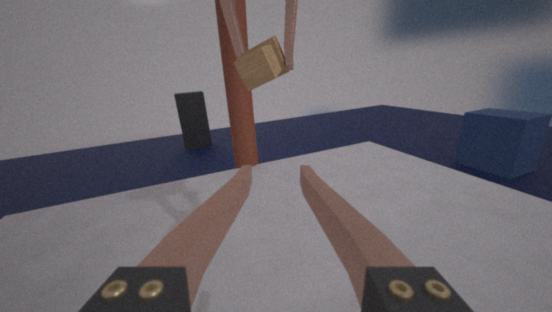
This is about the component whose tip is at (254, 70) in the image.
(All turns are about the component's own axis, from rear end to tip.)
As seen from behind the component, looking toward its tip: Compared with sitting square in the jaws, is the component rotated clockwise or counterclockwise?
clockwise

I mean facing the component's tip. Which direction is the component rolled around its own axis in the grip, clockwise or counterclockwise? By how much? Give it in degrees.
14 degrees counterclockwise

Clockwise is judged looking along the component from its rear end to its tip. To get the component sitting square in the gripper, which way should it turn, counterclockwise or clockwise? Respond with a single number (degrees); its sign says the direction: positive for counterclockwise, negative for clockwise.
14

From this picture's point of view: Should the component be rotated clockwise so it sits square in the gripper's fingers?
yes
